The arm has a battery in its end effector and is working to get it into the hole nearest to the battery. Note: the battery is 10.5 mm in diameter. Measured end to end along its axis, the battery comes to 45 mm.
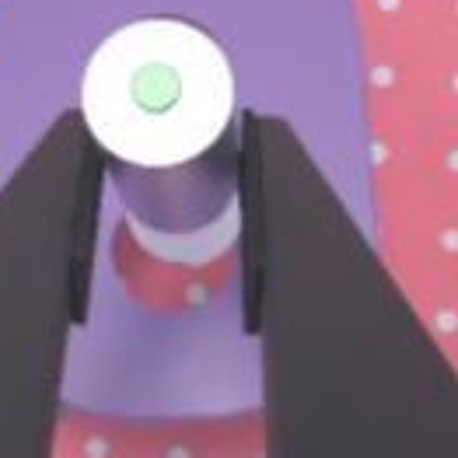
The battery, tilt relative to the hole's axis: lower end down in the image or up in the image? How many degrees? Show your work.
Lower end at [185, 211]
30 mm back along its center line: [168, 137]
If it were straight, that would be at [168, 120]
The difference has a component of 16.9 px down in the image
At about 12.58 px/mm, that's 16.9 / 12.58 = 1.3 mm
Its upper end leans asin(1.3 / 30) = 2° that way, so its lower end points up in the image
Final answer: 2° up
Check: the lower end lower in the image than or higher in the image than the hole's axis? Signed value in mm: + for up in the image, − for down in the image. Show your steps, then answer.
Lower end at [185, 211], hole at [172, 249]
Gap along the axis ≈ 21.7 mm
Pushed straight in, it lands at [195, 259]
Its miss has a component of 10.3 px down in the image
Scale that way ≈ 9.31 px/mm
Offset = 10.3 / 9.31 = 1.1 mm
Final answer: -1.1
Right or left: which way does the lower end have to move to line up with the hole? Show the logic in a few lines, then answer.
Lower end at [185, 211], hole at [172, 249]
Gap along the axis ≈ 21.7 mm
Pushed straight in, it lands at [195, 259]
Its miss has a component of 21.9 px right
Scale that way ≈ 9.55 px/mm
Offset = 21.9 / 9.55 = 2.3 mm
Final answer: left
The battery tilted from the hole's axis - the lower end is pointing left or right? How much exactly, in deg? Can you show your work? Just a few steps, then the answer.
Lower end at [185, 211]
30 mm back along its center line: [168, 137]
If it were straight, that would be at [168, 120]
The difference has a component of 1.0 px left
At about 13.13 px/mm, that's 1.0 / 13.13 = 0.1 mm
Its upper end leans asin(0.1 / 30) = 0° that way
Final answer: 0°
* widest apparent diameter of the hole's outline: 126 px
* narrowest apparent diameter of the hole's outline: 122 px
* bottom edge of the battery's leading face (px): [187, 264]
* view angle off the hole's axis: 12°
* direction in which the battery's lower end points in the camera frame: [0.14, 0.21, 0.97]
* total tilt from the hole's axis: 3°
